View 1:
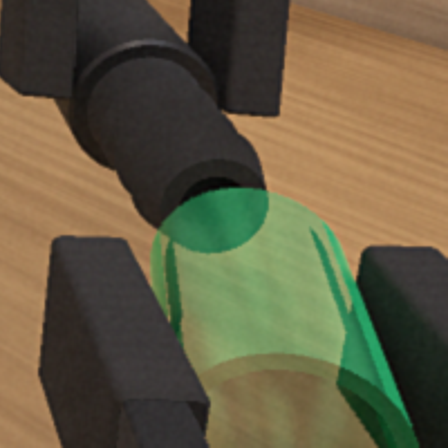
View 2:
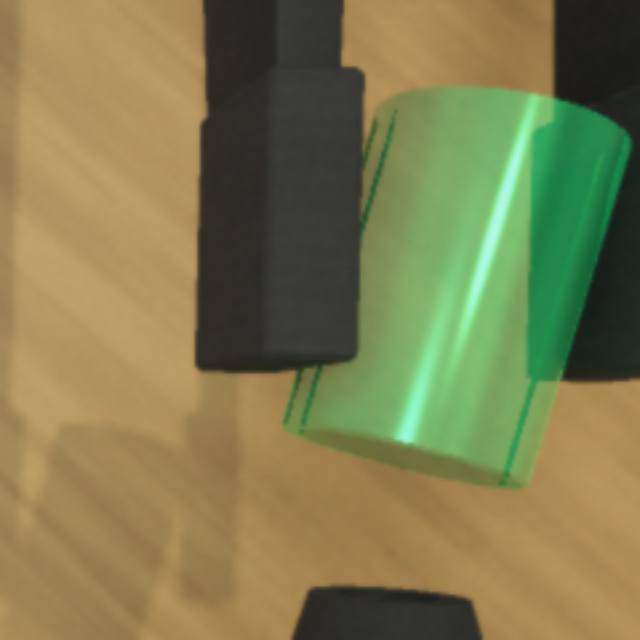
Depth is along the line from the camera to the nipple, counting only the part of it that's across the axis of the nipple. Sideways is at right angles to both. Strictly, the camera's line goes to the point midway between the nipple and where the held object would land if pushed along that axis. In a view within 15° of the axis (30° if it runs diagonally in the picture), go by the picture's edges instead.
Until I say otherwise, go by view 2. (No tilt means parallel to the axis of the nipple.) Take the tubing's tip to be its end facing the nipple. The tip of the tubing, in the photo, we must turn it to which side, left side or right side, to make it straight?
right
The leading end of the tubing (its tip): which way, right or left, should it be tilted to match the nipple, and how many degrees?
Right, 13°
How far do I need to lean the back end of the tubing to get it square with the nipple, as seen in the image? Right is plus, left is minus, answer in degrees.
-13°
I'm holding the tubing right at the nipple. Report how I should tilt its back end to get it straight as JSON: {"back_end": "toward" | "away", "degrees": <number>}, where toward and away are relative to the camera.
{"back_end": "toward", "degrees": 7}
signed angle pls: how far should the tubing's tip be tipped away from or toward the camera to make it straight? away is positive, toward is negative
+7°
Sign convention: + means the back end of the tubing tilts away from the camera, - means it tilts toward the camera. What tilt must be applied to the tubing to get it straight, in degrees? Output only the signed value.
-7
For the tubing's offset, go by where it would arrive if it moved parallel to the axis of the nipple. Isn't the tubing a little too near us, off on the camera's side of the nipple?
No
